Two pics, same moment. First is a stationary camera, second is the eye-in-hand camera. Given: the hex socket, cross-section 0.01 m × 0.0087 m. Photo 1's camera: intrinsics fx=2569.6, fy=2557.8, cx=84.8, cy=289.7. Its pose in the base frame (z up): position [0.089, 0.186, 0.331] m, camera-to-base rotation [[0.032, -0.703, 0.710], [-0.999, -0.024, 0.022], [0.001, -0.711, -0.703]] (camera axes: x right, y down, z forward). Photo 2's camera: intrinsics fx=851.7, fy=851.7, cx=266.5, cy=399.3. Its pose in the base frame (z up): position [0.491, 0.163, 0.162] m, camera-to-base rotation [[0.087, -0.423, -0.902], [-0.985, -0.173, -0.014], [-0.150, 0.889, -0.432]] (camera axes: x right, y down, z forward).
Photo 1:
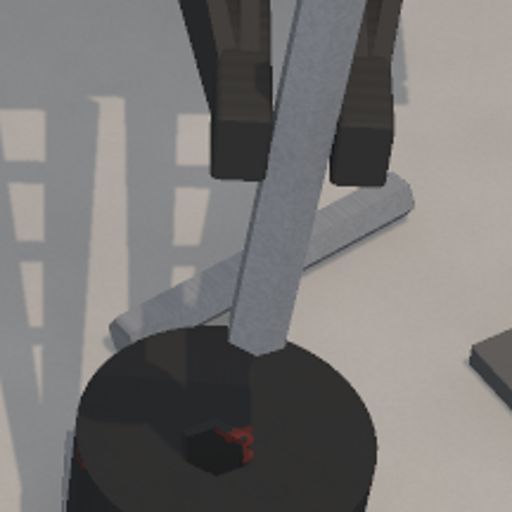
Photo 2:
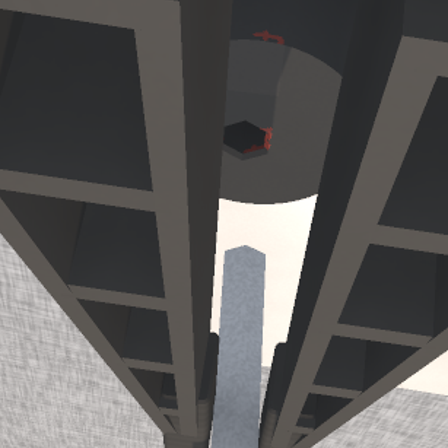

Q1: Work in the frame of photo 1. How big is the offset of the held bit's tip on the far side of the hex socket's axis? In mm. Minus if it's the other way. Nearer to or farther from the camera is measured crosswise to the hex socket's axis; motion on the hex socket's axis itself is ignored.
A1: -2.1
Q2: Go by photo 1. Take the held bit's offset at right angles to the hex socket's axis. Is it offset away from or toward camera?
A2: Toward
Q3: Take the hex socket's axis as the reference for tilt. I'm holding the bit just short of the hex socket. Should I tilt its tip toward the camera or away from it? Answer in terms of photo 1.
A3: Away from the camera.
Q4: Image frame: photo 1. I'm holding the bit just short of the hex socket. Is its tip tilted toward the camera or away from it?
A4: Toward the camera.
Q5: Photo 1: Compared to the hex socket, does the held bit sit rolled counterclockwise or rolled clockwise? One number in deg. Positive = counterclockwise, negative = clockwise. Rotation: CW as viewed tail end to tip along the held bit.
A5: 0
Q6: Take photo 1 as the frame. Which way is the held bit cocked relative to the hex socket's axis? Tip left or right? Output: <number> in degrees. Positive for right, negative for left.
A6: -2
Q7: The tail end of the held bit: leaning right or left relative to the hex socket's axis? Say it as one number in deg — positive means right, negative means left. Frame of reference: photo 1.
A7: +2
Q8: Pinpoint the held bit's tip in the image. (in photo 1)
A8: [255, 336]
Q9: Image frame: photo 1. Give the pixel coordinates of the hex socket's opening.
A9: [215, 447]
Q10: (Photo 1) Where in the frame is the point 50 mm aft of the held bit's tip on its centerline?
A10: [317, 63]
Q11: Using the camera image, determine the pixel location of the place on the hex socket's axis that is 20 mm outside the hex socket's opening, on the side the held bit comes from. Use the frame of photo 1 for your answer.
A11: [230, 358]
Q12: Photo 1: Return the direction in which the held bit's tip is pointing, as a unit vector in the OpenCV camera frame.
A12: [-0.12, 0.74, 0.66]
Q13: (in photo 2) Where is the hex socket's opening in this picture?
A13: [243, 141]
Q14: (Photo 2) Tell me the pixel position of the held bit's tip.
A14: [244, 257]
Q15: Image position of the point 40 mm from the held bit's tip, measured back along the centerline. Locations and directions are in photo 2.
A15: [234, 439]
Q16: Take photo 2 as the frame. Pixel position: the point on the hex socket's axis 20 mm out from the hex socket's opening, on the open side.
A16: [235, 218]
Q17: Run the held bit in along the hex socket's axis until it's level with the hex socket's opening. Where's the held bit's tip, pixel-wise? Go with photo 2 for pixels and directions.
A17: [255, 150]
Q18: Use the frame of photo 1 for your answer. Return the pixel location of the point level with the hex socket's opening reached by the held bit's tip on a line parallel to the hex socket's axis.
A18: [233, 461]
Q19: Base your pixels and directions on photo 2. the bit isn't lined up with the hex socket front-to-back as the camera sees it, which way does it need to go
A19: forward, toward the camera
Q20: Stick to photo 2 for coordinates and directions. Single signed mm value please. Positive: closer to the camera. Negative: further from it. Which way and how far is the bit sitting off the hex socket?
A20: -2.5
